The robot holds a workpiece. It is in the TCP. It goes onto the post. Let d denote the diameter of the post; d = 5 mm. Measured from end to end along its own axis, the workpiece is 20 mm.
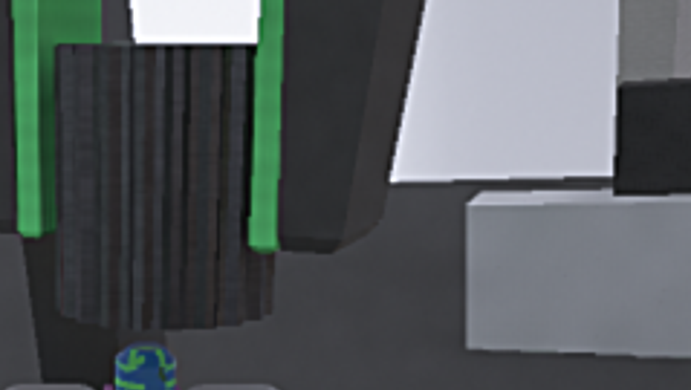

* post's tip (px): [146, 346]
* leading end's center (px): [165, 307]
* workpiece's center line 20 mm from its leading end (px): [168, 47]
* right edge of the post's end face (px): [163, 346]
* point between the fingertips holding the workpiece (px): [169, 234]
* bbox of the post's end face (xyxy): [129, 341, 163, 351]
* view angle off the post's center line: 74.0°
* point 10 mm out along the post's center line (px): [149, 225]
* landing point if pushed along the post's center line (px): [163, 348]
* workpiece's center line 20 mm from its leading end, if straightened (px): [172, 48]

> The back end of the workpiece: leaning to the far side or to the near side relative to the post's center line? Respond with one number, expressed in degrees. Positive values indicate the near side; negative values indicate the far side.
-2.9

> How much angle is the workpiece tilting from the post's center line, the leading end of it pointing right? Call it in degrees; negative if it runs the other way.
0.8

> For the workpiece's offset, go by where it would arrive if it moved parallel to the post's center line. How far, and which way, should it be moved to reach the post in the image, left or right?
1 mm left

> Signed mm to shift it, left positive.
1 mm

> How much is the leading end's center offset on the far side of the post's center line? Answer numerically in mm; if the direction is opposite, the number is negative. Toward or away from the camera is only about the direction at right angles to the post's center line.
0
